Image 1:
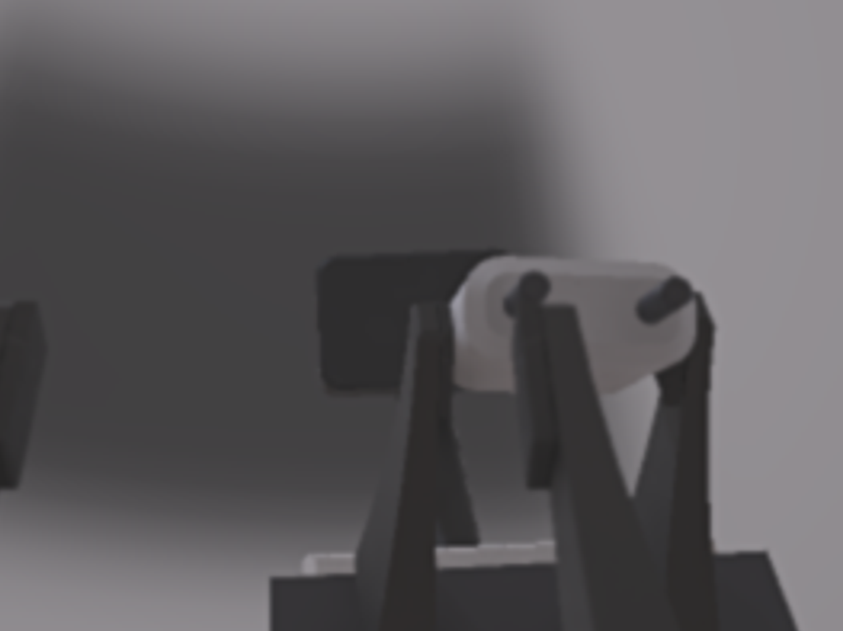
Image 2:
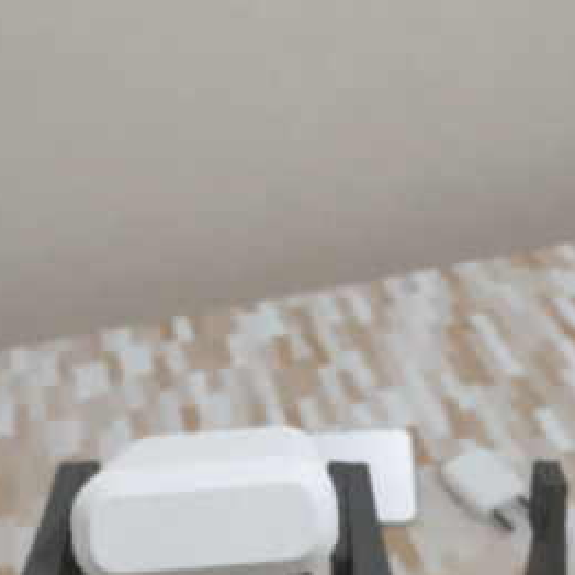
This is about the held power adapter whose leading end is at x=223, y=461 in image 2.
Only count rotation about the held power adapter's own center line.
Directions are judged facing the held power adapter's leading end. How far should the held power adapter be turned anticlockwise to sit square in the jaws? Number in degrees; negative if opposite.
+5
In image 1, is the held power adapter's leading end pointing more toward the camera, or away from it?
toward
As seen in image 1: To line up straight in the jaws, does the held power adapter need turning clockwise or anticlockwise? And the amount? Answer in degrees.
5° anticlockwise
